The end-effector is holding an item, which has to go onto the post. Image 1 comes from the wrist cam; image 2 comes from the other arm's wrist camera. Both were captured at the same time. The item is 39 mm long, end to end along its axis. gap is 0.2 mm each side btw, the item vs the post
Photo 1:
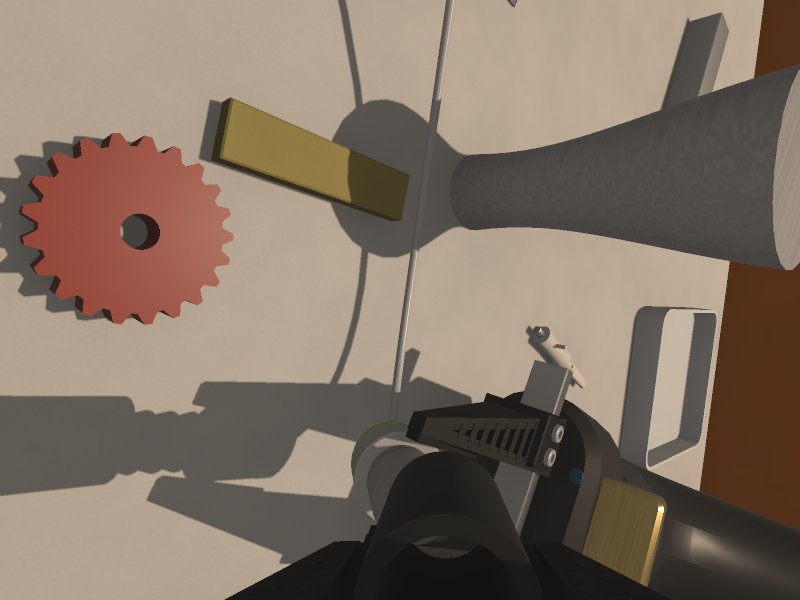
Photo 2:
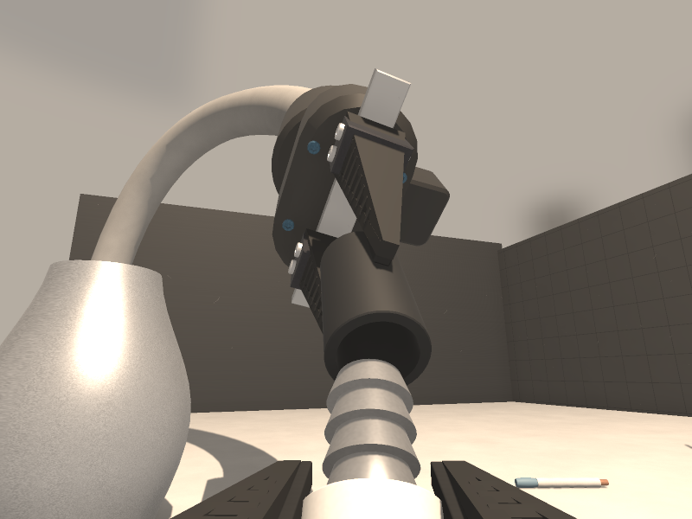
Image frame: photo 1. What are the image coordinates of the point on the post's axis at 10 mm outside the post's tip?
x=425, y=523

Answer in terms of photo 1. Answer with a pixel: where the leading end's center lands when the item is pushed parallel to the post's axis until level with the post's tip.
x=442, y=507

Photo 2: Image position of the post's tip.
x=369, y=379

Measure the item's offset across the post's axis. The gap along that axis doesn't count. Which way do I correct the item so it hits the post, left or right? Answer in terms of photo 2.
left

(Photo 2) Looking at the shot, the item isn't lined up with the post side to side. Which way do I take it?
Left

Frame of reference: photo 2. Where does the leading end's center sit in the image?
x=378, y=356

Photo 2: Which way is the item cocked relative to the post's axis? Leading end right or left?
Right

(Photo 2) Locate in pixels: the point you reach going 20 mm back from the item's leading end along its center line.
x=367, y=303

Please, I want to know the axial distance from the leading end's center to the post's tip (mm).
2.4

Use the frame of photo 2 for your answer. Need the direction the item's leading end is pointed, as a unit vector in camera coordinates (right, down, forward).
[0.07, 0.47, -0.88]

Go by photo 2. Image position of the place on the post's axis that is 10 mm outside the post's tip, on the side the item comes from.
x=368, y=343

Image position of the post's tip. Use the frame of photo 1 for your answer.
x=417, y=508

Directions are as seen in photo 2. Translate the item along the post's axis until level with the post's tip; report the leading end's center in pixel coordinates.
x=378, y=365

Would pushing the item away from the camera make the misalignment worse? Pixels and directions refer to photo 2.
No

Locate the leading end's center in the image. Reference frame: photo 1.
x=444, y=510

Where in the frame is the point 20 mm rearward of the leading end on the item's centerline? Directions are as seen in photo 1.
x=445, y=550

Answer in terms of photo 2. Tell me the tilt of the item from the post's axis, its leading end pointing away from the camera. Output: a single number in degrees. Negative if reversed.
-10

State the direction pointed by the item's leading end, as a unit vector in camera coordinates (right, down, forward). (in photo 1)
[0.08, 0.11, 0.99]

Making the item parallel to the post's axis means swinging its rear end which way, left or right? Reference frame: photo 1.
Right

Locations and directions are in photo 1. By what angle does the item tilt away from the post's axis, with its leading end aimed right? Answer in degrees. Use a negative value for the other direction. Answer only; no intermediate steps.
11

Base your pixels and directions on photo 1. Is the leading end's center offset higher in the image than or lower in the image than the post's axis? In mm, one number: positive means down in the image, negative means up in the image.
-0.1
